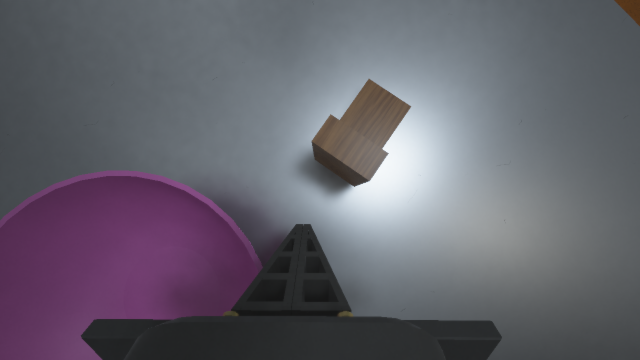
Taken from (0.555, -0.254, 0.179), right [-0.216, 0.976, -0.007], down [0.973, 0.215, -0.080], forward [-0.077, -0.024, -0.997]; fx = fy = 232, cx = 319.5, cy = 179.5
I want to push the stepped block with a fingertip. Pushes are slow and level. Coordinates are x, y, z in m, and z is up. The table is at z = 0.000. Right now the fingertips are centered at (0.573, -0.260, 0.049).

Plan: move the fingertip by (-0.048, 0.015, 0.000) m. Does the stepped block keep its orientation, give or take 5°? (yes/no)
yes

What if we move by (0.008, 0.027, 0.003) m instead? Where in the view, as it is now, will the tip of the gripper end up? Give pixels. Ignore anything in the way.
(348, 256)

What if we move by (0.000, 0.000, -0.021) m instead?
(306, 225)

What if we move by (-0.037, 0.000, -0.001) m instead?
(318, 164)

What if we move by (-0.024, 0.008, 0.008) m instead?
(326, 188)

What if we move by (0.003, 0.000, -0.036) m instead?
(306, 227)

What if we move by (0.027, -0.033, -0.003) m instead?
(235, 263)
